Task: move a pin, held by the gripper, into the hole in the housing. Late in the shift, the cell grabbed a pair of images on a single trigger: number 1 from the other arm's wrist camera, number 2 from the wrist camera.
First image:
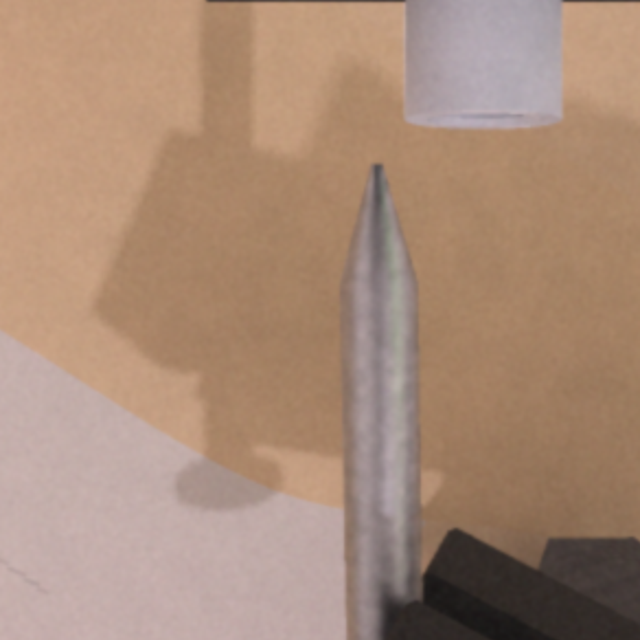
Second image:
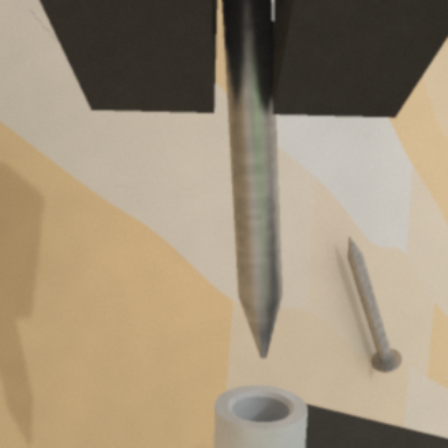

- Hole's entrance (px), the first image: [483, 120]
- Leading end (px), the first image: [376, 163]
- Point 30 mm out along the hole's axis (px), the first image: [483, 548]
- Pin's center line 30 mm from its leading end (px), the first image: [383, 577]
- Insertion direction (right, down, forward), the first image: [0.00, -1.00, 0.00]
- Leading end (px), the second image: [263, 357]
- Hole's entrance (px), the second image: [260, 405]
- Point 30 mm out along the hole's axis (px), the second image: [271, 153]
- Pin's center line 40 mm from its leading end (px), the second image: [248, 30]
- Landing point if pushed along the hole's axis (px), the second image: [262, 378]
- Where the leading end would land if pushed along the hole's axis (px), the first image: [376, 121]

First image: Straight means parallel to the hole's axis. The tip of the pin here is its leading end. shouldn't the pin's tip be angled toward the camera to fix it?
no

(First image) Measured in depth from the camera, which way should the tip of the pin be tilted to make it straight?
Away from the camera

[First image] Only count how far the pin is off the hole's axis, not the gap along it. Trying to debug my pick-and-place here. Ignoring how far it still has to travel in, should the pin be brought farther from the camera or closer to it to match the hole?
Closer

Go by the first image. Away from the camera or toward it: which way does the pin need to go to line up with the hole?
toward
